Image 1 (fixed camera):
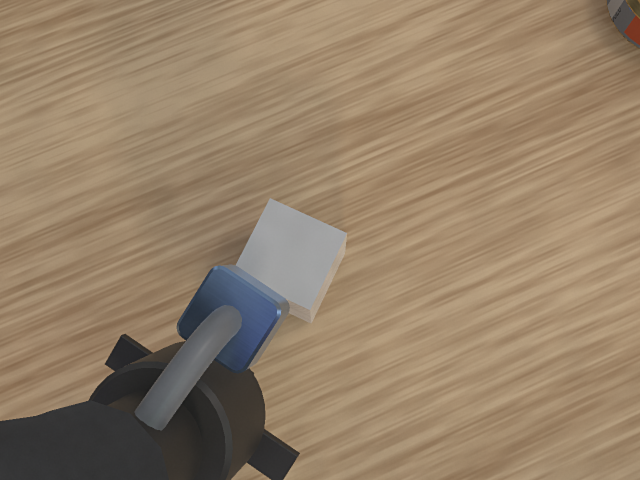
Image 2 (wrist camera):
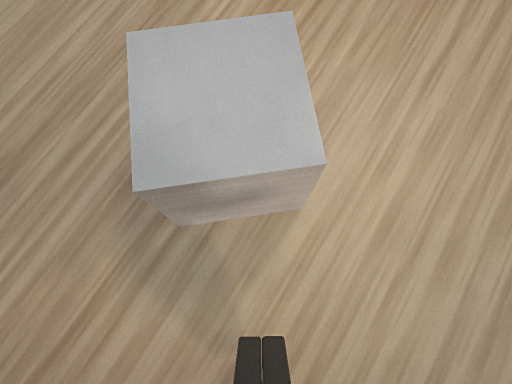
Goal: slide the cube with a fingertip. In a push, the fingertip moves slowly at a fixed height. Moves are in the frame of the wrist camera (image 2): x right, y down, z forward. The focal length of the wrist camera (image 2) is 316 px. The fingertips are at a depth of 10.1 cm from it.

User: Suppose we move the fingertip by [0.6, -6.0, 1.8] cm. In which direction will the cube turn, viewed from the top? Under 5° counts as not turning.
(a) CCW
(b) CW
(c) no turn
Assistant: a

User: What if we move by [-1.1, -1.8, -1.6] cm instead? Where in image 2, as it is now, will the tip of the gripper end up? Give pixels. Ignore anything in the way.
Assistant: [222, 336]

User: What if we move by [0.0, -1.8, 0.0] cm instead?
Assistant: [261, 314]
